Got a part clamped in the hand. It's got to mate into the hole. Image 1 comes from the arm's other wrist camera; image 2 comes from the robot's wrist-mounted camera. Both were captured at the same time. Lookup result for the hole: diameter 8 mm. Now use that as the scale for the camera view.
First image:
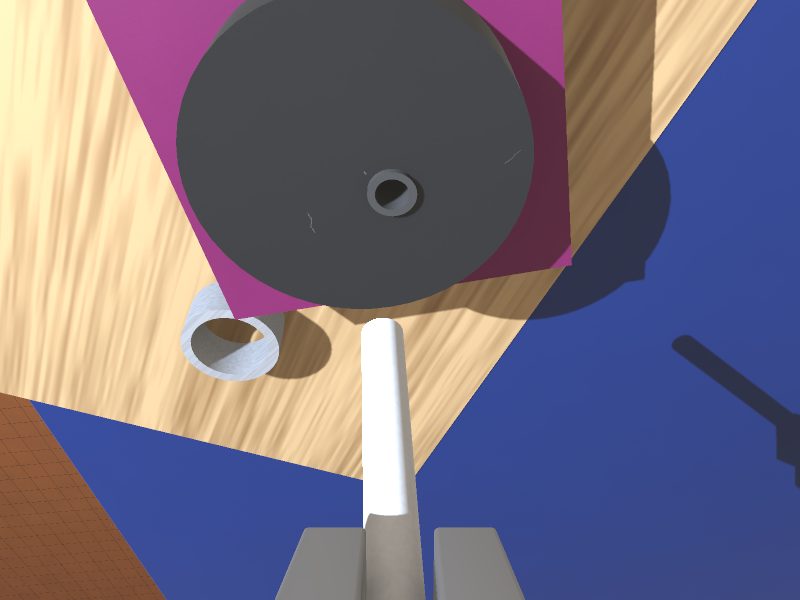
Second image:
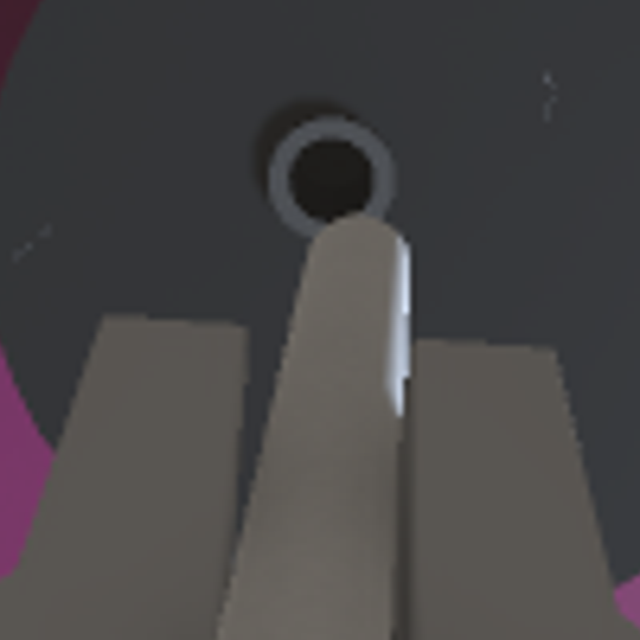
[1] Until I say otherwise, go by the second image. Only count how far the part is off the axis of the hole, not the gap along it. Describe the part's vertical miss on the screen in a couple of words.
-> Too far up

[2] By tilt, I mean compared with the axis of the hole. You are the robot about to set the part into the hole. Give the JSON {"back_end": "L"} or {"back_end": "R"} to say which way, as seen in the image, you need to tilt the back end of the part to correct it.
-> {"back_end": "R"}

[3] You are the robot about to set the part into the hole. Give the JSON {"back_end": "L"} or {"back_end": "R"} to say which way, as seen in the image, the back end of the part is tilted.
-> {"back_end": "L"}

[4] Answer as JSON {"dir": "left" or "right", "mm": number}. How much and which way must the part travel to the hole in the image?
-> {"dir": "left", "mm": 2.3}
